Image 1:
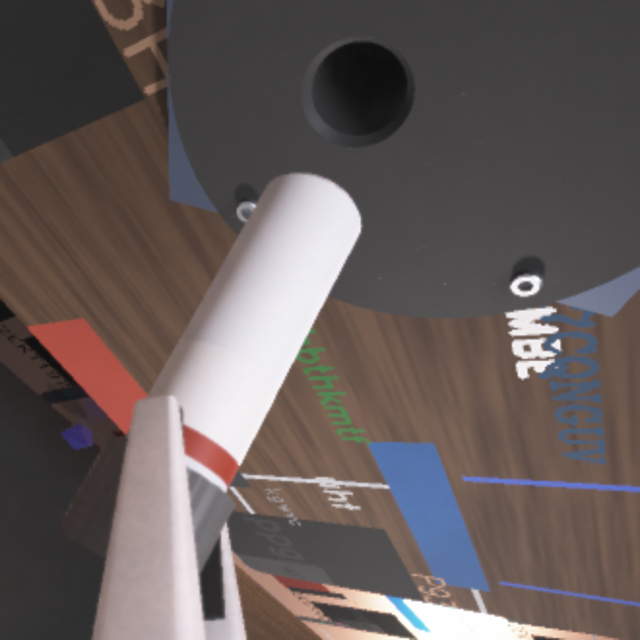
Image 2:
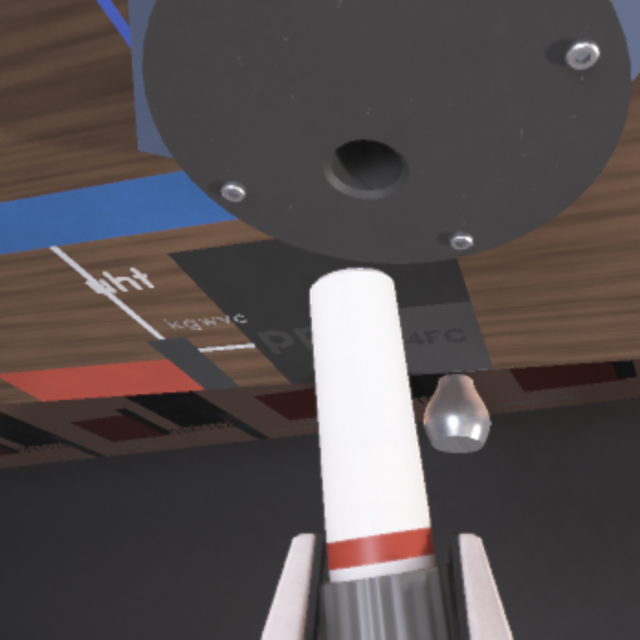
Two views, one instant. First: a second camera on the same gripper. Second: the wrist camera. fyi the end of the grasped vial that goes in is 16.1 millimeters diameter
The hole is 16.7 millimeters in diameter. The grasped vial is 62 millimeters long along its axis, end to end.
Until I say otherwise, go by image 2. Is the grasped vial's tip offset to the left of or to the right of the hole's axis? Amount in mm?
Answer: 1 mm left
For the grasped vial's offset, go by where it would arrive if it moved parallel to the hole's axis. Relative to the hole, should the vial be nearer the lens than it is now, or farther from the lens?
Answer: Farther
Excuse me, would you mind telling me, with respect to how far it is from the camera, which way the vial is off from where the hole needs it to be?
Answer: Too near the camera
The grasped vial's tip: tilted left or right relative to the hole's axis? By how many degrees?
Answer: 11.6° left
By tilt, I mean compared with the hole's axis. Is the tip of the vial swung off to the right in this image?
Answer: No.
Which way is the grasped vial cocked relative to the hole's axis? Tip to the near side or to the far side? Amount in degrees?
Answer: 8.8° to the near side
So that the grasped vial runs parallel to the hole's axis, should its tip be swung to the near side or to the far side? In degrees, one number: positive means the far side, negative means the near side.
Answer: 8.8
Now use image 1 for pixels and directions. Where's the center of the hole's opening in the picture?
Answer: [355, 96]
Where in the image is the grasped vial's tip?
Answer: [313, 208]
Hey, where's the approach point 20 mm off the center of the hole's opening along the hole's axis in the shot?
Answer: [325, 165]
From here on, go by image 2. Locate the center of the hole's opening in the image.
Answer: [366, 170]
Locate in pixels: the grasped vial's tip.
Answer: [351, 284]
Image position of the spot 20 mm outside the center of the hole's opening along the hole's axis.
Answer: [358, 241]
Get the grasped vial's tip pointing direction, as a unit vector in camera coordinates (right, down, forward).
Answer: [-0.13, -0.85, 0.51]
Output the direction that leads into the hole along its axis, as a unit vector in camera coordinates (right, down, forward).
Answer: [0.05, -0.76, 0.65]
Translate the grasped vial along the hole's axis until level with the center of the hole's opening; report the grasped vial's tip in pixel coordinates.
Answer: [364, 167]
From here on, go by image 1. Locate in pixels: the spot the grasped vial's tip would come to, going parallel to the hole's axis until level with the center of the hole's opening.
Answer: [363, 93]
